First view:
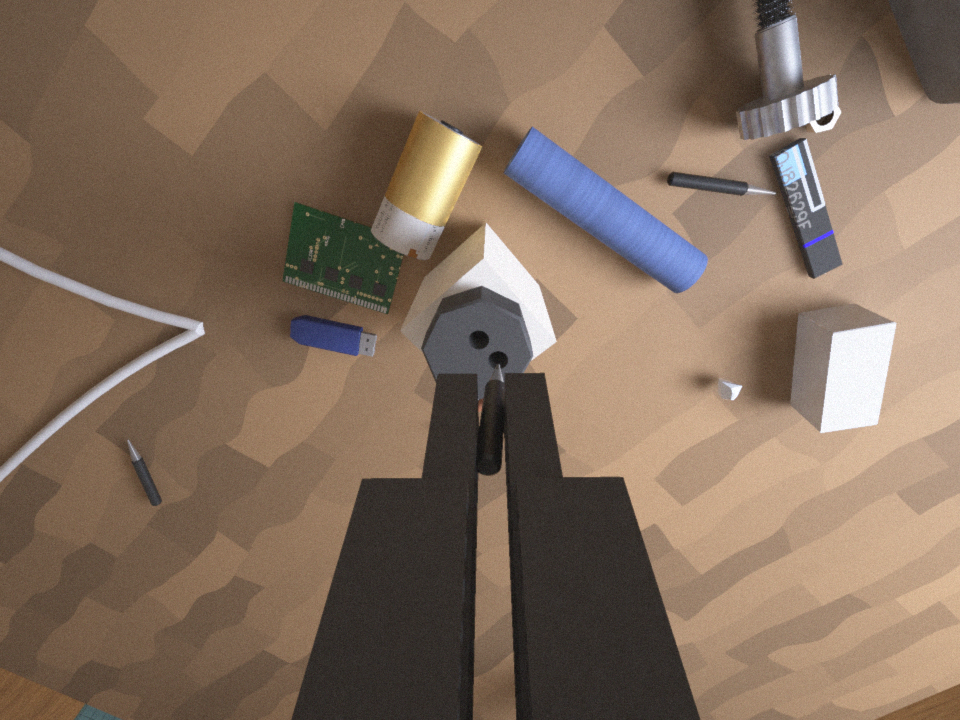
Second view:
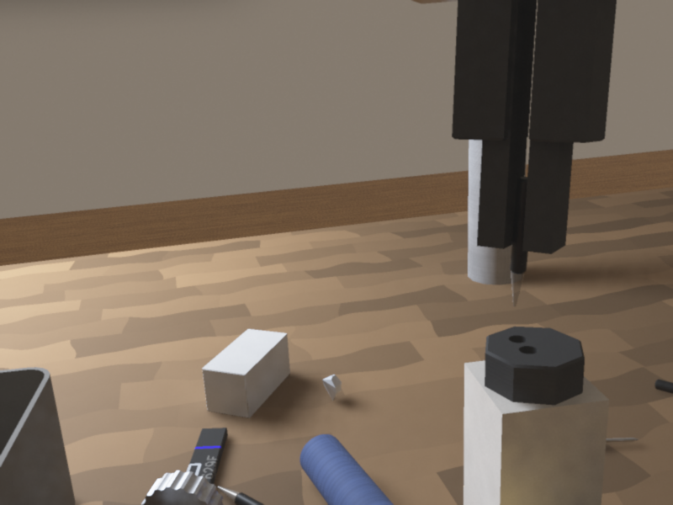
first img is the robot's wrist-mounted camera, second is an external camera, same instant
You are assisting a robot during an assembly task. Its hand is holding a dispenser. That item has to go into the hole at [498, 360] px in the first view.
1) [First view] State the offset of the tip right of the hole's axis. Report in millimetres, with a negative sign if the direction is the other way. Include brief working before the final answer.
Tip at [498, 365], hole at [498, 360]
Gap along the axis ≈ 18.5 mm
Pushed straight in, it lands at [497, 344]
Its miss has a component of 0.2 px left
Scale that way ≈ 2.57 px/mm
Offset = 0.2 / 2.57 = 0.1 mm
So: -0.1

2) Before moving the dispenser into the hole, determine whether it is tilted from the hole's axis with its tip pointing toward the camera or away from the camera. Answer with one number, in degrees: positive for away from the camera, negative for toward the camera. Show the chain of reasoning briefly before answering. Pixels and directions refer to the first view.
If it were straight, the dispenser would be seen about 26° from end-on
It's seen about 26° from end-on
Its rear end leans 26 - 26 = 0°
So: 0

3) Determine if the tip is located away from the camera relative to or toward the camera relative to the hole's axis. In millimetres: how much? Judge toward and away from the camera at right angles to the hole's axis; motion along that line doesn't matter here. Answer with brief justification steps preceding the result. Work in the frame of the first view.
The first view: tip at [498, 365], hole at [498, 360]
The second view: tip at [514, 306], hole at [517, 339]
Let g be the gap along the axis, d the offset away from the first view's camera, and s the offset to the right in the first view
s ≈ -0.1 mm
In the first view it looks 1.8 mm out along the axis: 0.43 g + 0.9 d = 1.8
In the second view it looks 14.0 mm out along the axis: 0.91 g + 0.4 d + 0.11 s = 14.0
Solving: g = 18.4 mm, d = -6.8 mm
So: toward, 6.8 mm

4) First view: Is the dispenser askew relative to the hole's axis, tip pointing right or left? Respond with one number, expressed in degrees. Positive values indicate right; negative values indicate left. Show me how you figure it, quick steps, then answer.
Tip at [498, 365]
50 mm back along its center line: [489, 451]
If it were straight, that would be at [500, 451]
The difference has a component of 11.5 px left
At about 3.9 px/mm, that's 11.5 / 3.9 = 2.9 mm
Its rear end leans asin(2.9 / 50) = 3° that way, so its tip points right
So: +3

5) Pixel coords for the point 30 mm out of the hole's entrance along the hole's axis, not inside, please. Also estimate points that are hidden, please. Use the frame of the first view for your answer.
[499, 399]

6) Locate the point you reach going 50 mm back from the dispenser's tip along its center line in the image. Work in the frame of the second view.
[524, 193]

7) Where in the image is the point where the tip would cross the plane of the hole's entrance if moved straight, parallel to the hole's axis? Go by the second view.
[513, 345]

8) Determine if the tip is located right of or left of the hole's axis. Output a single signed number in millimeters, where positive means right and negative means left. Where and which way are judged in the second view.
-1.7

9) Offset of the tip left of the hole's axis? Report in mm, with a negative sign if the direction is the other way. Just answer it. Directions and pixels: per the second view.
+1.7
